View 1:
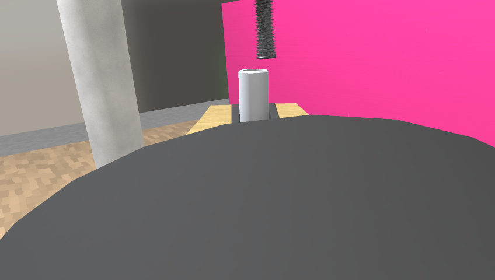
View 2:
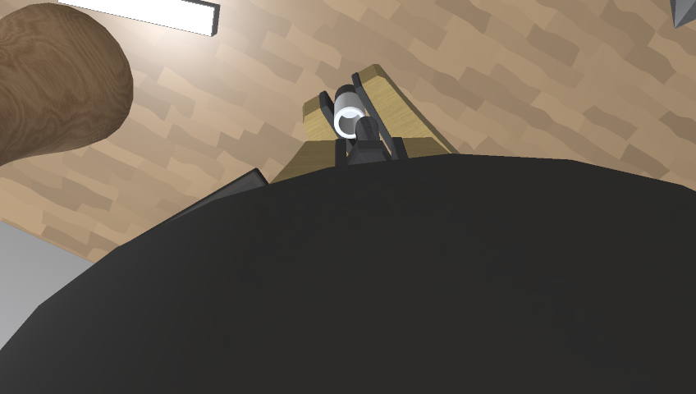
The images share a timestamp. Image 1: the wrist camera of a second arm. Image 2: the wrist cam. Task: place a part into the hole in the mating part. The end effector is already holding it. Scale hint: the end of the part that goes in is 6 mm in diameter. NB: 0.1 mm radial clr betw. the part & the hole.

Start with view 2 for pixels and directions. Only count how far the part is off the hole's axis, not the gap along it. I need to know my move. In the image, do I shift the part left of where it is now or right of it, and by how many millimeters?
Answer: Left of it, 4 mm

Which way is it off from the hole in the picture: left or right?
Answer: Right

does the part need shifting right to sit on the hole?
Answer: no

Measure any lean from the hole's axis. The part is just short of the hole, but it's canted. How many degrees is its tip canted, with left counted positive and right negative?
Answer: -1.5°

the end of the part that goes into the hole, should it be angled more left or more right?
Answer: left

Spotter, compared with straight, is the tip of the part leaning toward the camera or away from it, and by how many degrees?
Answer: Toward the camera, 2.3°

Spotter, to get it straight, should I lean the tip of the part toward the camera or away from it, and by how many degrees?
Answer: Away from the camera, 2.3°
